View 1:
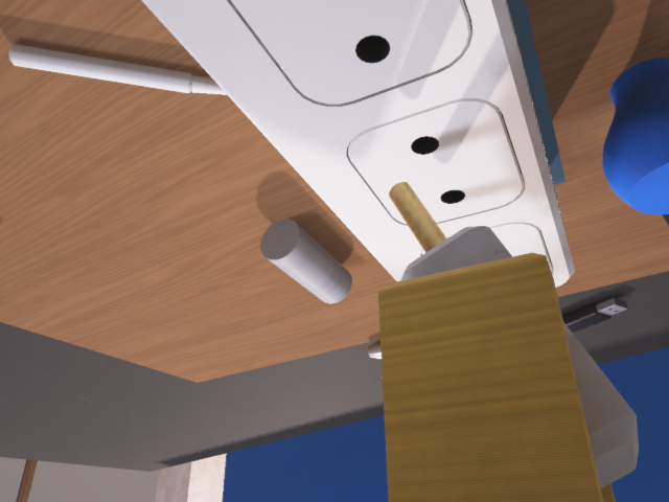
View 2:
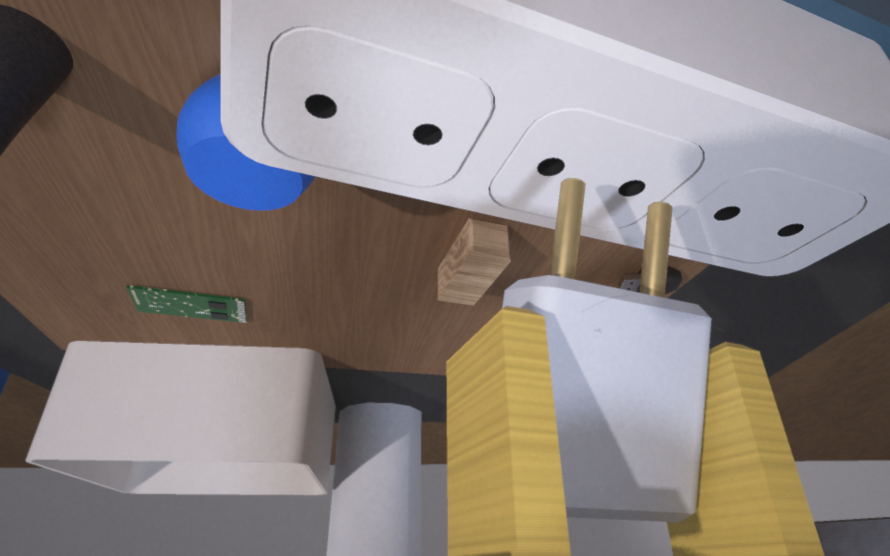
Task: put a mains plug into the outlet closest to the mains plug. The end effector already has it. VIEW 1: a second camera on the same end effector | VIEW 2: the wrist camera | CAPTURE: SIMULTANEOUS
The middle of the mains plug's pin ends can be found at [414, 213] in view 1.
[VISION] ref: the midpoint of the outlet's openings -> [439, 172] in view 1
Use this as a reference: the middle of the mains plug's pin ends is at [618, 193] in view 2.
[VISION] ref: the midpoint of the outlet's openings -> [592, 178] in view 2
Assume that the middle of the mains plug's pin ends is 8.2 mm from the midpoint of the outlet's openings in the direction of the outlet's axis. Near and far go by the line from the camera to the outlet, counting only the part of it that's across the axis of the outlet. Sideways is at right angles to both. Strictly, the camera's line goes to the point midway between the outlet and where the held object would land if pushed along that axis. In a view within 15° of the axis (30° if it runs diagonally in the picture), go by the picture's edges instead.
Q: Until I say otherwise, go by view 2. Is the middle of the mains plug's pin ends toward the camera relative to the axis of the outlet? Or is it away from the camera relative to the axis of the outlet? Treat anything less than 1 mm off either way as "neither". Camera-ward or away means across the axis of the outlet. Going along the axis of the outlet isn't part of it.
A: toward
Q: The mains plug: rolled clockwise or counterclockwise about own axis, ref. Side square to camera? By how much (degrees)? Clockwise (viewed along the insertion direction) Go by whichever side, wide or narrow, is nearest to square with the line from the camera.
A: clockwise, 35 degrees
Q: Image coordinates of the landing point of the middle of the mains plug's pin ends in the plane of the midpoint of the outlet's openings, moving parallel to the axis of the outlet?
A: [611, 159]
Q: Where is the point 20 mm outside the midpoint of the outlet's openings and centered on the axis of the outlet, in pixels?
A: [608, 263]
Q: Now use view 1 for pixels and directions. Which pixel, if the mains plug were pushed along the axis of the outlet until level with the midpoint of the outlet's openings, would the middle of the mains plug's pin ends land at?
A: [411, 180]
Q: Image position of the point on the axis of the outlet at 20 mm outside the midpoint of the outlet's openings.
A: [450, 259]
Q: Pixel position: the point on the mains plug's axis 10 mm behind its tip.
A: [438, 249]
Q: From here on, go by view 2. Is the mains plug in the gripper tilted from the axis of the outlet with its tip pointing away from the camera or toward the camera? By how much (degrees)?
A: toward, 18 degrees
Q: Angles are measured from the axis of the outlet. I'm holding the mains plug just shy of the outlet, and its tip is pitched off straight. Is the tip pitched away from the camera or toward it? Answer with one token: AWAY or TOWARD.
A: TOWARD
